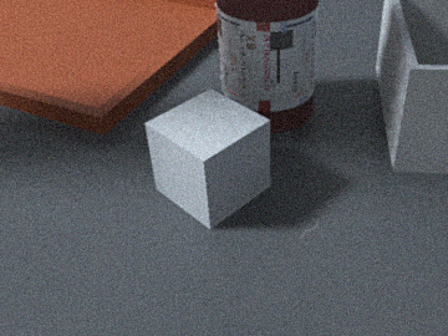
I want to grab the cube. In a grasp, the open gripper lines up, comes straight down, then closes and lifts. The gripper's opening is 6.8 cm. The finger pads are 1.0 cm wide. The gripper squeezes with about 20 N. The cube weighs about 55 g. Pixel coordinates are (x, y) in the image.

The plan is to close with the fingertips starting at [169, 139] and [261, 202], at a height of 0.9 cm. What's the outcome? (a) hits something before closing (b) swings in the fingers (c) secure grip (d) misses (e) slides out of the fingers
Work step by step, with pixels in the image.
Way in: clear.
The fingers overlap it by 3.0 cm from their tips.
Width at the pads: 3.9 cm
Once gripped, the pads press on it head-on.
Weight: about 55 g
Center of mass: [210, 156], 0.2 cm horizontally from the middle of where it's gripped
The pads can hold that.
Answer: c
